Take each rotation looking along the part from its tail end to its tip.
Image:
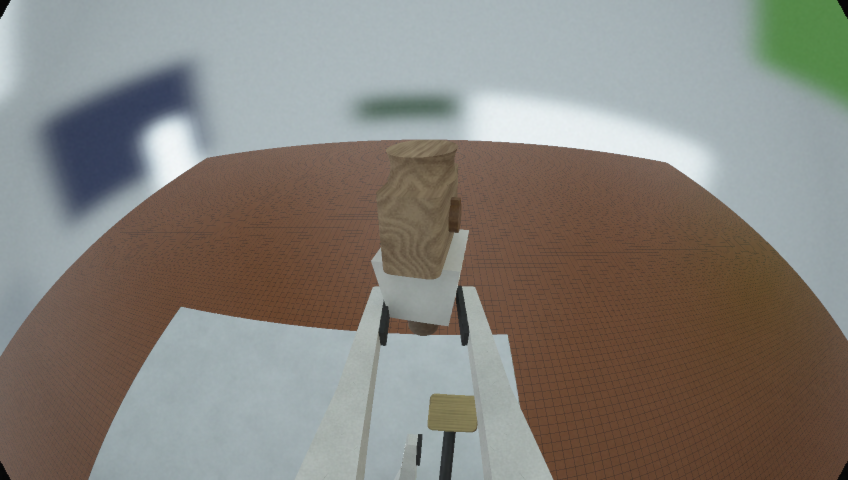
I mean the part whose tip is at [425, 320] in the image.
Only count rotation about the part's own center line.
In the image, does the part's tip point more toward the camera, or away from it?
Away
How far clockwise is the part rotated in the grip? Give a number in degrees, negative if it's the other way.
13
